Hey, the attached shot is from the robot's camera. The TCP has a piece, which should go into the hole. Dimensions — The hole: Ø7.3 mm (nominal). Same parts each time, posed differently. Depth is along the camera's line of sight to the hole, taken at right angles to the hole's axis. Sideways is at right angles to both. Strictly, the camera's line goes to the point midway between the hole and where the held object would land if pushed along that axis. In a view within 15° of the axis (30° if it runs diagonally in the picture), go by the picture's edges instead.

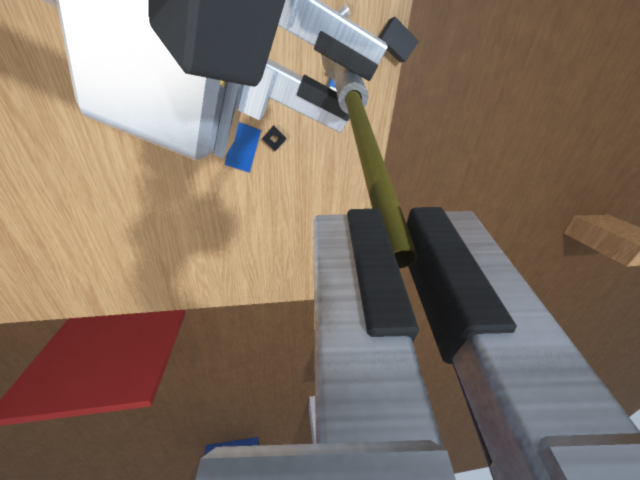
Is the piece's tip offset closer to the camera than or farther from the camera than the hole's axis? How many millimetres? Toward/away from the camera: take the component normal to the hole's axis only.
0 mm
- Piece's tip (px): x=352, y=99
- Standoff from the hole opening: 0 mm

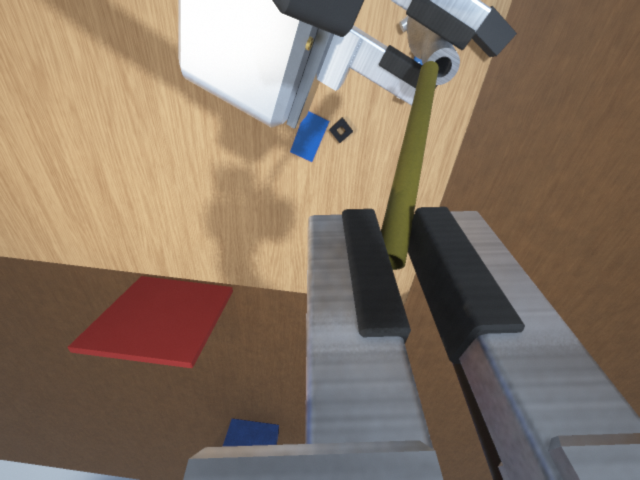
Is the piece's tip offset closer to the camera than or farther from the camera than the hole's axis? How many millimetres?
Closer, 3 mm
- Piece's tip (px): x=429, y=70
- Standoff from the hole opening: 7 mm

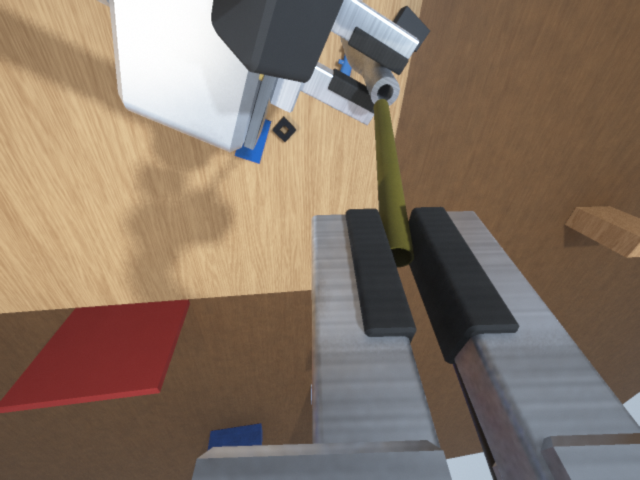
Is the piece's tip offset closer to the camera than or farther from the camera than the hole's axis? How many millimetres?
0 mm
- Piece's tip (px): x=381, y=106
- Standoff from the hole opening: 9 mm

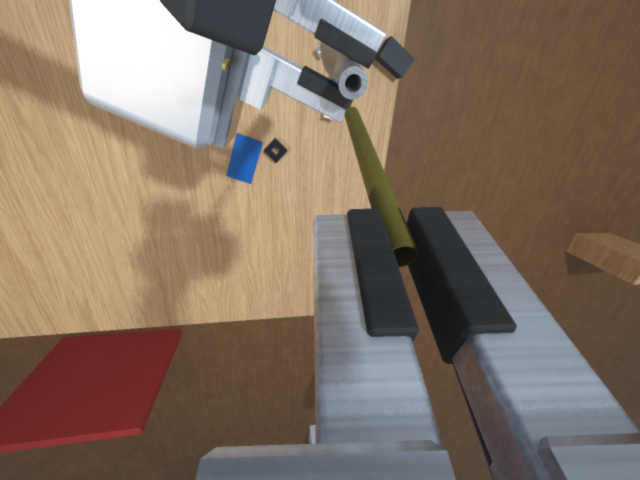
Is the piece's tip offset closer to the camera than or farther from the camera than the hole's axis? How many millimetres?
Farther, 9 mm
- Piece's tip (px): x=351, y=114
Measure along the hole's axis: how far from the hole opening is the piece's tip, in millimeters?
Unclear from nearly end-on: probably 0 to 11 mm. A side view would help.

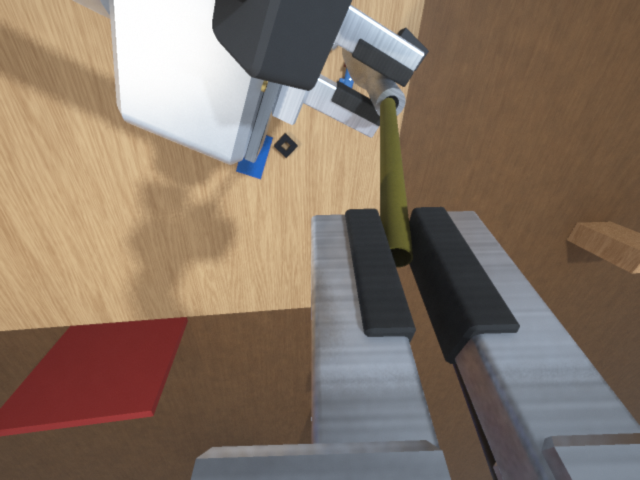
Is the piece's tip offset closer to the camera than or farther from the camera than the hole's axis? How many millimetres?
Closer, 1 mm
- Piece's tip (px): x=387, y=105
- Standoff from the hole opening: 2 mm

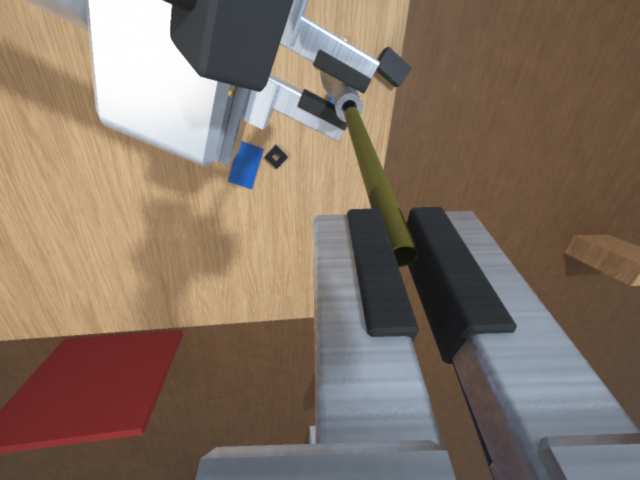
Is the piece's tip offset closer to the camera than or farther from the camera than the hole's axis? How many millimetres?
0 mm
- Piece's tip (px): x=351, y=114
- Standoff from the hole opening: 9 mm

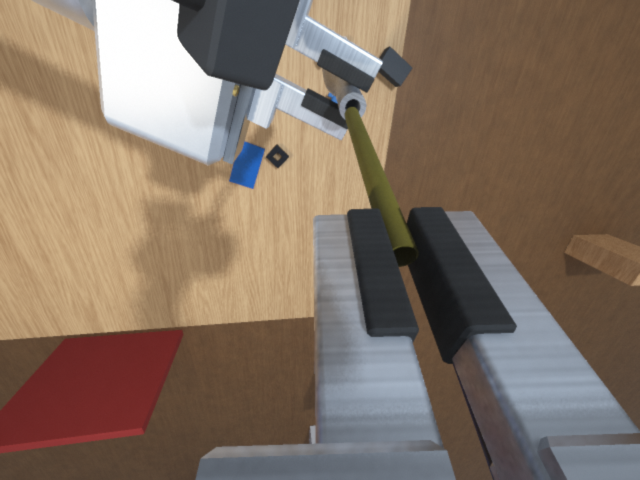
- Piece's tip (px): x=351, y=114
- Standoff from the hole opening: 10 mm

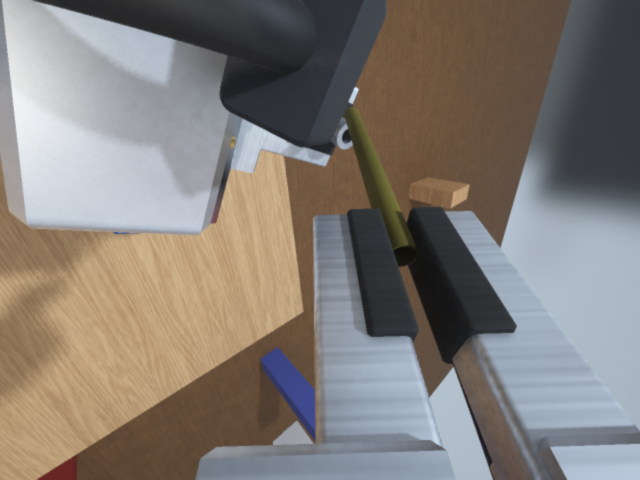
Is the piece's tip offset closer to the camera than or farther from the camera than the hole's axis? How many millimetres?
Closer, 6 mm
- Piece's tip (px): x=351, y=114
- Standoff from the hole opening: 2 mm
